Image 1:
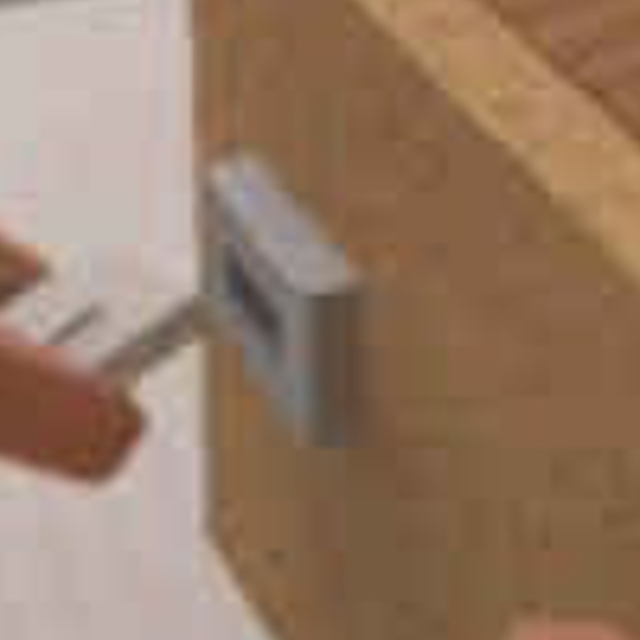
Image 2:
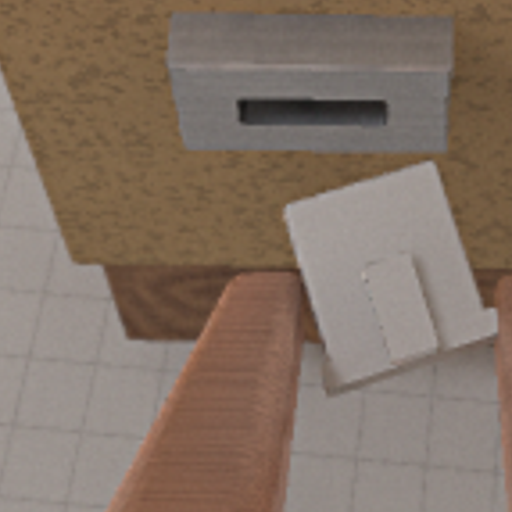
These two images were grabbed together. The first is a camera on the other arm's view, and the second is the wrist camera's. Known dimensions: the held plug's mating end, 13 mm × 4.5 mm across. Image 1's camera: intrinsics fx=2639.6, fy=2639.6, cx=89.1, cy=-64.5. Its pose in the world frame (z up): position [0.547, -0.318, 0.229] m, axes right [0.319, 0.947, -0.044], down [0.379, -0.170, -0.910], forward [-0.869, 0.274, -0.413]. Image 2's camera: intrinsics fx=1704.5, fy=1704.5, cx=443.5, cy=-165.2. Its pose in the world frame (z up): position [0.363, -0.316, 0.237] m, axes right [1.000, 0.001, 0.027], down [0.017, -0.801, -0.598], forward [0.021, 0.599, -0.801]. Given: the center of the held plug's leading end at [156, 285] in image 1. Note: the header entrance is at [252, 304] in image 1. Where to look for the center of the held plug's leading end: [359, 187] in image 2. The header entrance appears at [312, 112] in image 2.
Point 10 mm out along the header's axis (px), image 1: [149, 327]
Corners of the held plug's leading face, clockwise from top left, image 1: [106, 237], [198, 292], [208, 333], [116, 277]
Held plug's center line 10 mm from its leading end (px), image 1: [68, 344]
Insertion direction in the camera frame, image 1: [0.95, -0.17, 0.27]
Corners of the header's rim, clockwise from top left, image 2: [235, 98], [387, 100], [387, 126], [239, 124]
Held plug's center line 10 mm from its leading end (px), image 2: [395, 304]
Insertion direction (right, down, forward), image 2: [0.00, -0.80, 0.60]
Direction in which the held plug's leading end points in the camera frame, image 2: [-0.32, -0.86, 0.40]
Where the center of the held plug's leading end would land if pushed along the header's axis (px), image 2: [362, 73]
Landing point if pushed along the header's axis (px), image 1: [270, 260]
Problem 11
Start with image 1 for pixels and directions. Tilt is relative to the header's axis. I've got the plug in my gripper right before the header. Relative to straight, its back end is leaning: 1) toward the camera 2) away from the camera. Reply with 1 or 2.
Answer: 1
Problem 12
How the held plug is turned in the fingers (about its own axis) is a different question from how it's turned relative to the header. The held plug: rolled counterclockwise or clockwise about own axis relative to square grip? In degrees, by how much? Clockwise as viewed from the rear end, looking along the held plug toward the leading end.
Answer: 2° clockwise
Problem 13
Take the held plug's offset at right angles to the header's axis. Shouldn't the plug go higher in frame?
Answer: No
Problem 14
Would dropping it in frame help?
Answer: Yes
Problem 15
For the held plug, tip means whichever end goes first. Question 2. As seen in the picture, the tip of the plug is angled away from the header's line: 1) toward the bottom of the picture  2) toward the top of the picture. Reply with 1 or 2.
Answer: 2
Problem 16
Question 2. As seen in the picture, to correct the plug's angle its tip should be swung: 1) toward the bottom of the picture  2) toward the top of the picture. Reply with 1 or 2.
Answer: 1
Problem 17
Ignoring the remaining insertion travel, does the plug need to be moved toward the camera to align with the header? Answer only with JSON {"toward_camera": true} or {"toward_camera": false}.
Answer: {"toward_camera": false}
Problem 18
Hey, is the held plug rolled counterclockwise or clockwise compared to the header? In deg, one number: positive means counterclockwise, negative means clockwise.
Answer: 0
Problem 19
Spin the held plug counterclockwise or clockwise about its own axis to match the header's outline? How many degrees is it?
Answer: 0°
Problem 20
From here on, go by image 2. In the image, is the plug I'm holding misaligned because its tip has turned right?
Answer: No
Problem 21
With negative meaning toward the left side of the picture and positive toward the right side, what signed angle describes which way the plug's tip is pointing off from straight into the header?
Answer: -19°
